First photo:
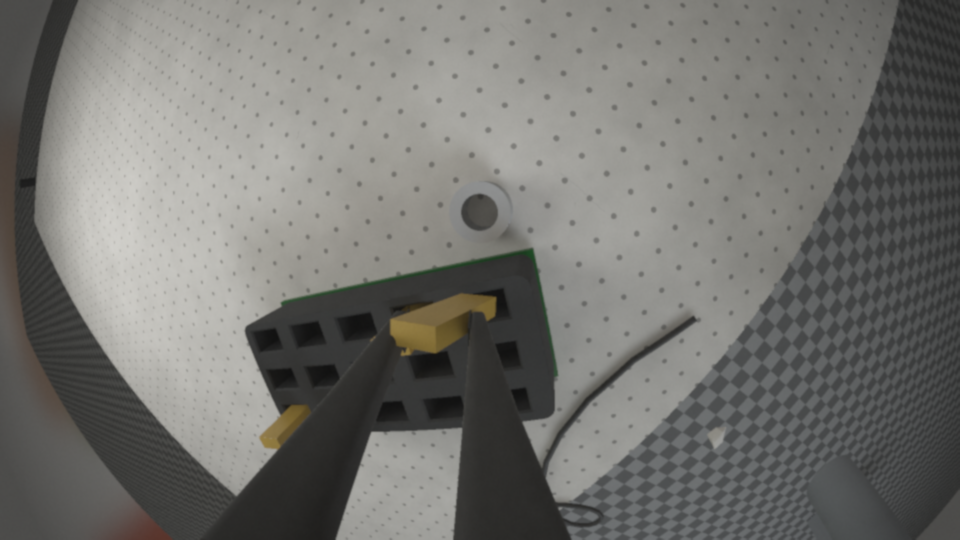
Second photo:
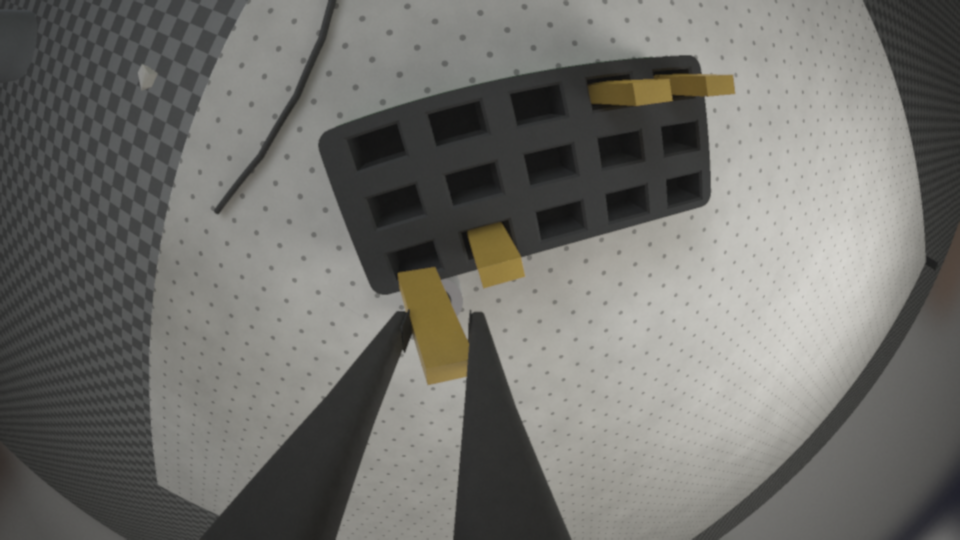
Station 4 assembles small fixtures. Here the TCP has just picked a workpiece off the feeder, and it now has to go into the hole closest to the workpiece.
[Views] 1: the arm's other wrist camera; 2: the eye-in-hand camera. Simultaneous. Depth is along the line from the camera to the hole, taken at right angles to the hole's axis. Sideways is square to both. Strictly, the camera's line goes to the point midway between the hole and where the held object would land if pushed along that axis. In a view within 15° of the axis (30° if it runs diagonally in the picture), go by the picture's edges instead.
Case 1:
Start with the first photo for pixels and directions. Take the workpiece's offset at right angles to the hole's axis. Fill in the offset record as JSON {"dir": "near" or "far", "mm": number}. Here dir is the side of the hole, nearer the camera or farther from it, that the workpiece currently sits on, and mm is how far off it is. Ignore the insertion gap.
{"dir": "near", "mm": 3.9}
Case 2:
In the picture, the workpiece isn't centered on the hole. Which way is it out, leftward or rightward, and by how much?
Leftward, 3.4 mm
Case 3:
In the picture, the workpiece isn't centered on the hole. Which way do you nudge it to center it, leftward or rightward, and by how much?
Rightward, 3.4 mm
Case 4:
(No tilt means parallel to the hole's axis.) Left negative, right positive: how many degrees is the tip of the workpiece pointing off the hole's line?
14.0°
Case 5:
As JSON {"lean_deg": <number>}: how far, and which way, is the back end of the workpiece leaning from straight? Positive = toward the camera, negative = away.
{"lean_deg": 2.6}
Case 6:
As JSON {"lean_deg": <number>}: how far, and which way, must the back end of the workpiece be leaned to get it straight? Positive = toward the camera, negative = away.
{"lean_deg": -2.6}
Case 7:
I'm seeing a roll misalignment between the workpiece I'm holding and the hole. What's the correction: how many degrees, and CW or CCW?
13.8° CCW
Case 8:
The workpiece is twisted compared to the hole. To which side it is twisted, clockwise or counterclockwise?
Clockwise
